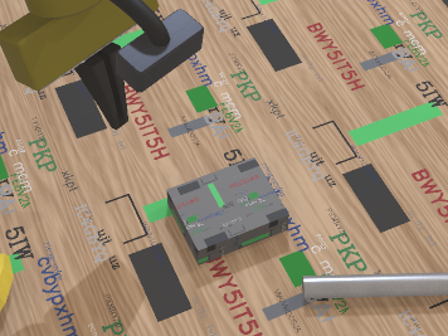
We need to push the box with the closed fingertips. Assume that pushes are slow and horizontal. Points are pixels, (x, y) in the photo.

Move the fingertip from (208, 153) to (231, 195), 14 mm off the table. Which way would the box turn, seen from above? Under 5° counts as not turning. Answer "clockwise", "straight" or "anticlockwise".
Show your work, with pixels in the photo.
In the photo, it goes mostly down.
The center of mass is at (227, 209).
The push's line passes right of the center of mass.
Pushing down, right of the center of mass, turns it clockwise.
Answer: clockwise
